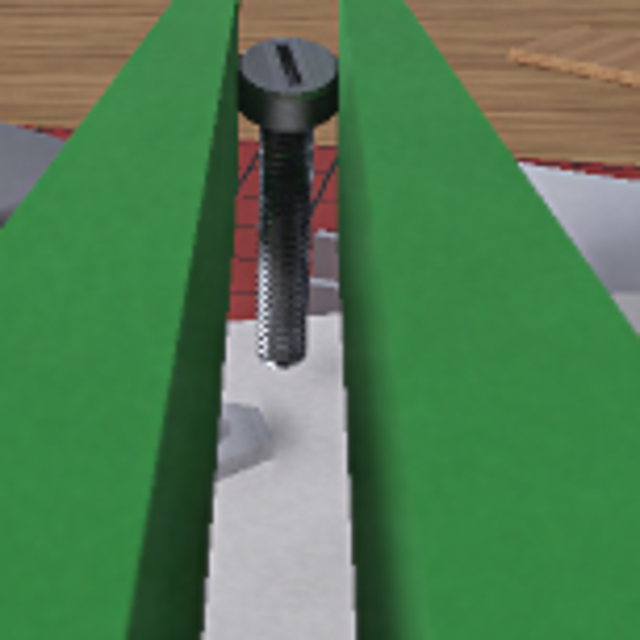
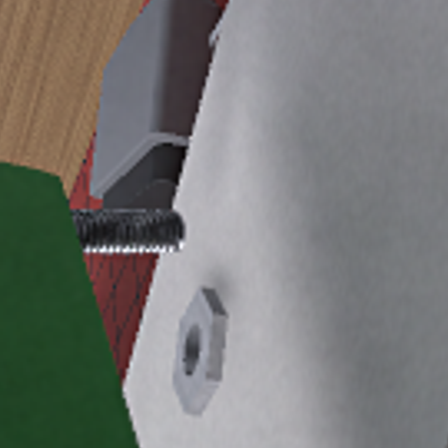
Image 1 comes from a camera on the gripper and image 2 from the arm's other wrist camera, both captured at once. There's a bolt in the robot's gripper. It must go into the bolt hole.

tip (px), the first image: (281, 352)
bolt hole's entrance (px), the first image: (200, 428)
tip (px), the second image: (176, 231)
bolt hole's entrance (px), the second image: (192, 349)
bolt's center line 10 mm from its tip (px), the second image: (82, 230)
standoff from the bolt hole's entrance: 1.9 mm
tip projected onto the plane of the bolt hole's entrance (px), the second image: (195, 235)
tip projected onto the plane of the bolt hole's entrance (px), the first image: (281, 375)
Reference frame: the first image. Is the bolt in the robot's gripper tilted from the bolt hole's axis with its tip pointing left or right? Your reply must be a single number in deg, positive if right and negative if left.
0
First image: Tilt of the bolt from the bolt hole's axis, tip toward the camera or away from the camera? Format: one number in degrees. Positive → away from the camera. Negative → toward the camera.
20
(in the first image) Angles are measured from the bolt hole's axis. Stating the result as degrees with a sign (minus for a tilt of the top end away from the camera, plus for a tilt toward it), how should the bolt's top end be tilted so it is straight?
-20°
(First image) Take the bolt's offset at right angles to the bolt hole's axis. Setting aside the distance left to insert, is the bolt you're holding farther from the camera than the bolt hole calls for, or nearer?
Farther
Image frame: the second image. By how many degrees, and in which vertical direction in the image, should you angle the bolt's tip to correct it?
10° down
